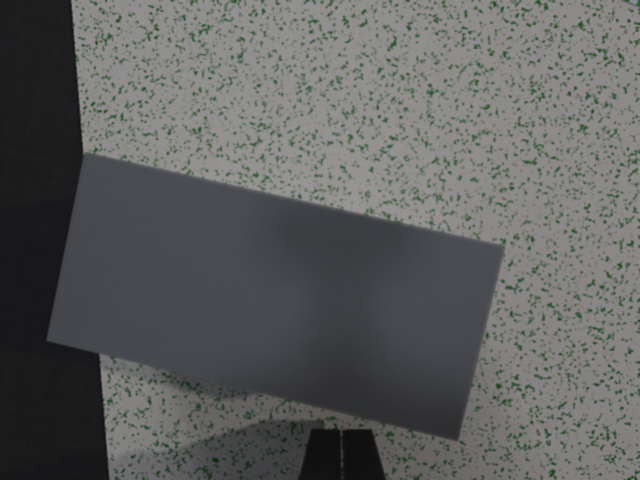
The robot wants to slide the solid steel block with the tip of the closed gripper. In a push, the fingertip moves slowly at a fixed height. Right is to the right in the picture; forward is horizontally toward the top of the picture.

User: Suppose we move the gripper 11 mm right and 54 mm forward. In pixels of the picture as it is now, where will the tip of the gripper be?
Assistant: [386, 258]

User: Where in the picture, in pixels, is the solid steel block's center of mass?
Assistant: [283, 280]

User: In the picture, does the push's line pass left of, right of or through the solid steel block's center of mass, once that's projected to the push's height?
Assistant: Right of it

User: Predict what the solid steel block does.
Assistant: It slides, and turns counterclockwise by about 40° (seen from above).

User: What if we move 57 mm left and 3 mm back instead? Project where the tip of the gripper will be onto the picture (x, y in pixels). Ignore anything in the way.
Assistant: [130, 464]
